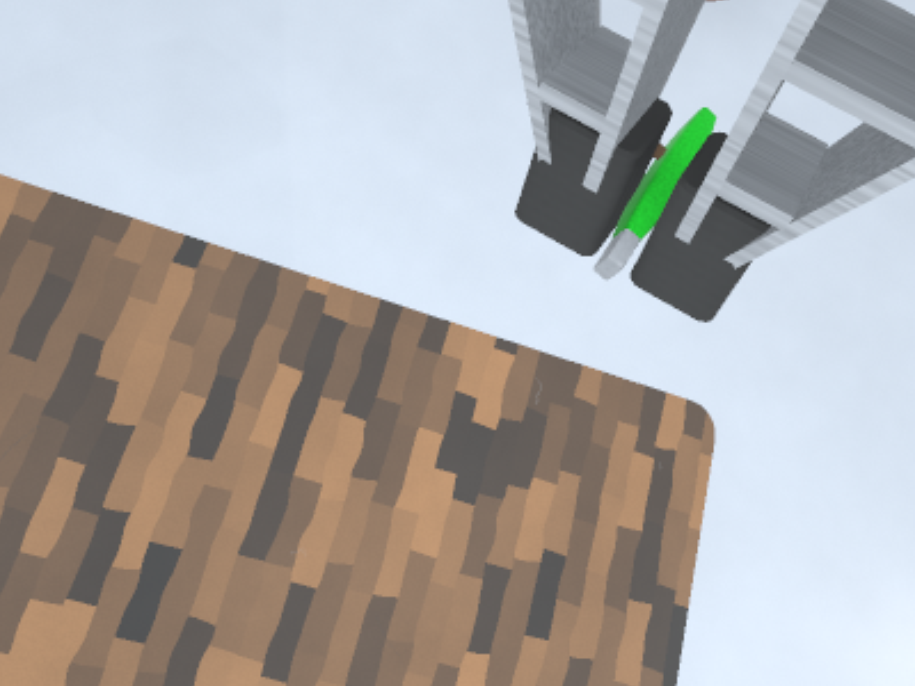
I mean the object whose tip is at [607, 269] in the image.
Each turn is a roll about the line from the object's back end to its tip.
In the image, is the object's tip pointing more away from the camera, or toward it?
toward

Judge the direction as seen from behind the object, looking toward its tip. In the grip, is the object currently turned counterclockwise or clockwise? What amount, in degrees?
18° counterclockwise

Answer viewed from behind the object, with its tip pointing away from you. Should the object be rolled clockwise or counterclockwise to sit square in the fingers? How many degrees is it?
18° clockwise
